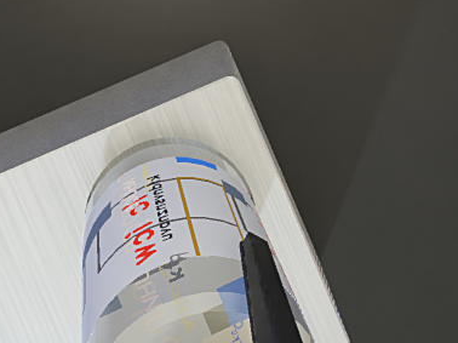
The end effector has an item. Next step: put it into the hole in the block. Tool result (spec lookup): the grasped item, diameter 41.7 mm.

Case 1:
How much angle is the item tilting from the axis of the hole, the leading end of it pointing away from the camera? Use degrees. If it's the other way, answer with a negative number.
-3

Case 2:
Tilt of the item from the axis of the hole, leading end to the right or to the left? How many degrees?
left, 6°

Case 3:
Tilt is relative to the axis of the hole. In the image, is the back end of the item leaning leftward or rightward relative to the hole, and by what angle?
Rightward, 6°

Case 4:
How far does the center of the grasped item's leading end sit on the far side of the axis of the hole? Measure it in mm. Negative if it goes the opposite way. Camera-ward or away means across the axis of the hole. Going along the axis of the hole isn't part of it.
-1

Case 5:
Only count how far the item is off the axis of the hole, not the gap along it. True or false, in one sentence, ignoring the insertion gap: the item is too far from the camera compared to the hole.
False, it is not too far from the camera.

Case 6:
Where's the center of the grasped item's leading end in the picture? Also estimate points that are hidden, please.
[168, 223]

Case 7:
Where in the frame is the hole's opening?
[170, 223]

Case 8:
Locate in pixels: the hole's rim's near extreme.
[170, 137]

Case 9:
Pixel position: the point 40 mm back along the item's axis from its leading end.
[191, 330]

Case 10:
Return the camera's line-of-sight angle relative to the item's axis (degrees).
29°

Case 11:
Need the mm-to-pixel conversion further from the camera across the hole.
4.0

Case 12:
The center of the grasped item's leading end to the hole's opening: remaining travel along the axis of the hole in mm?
2 mm

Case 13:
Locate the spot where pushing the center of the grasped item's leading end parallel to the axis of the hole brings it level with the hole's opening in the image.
[168, 218]
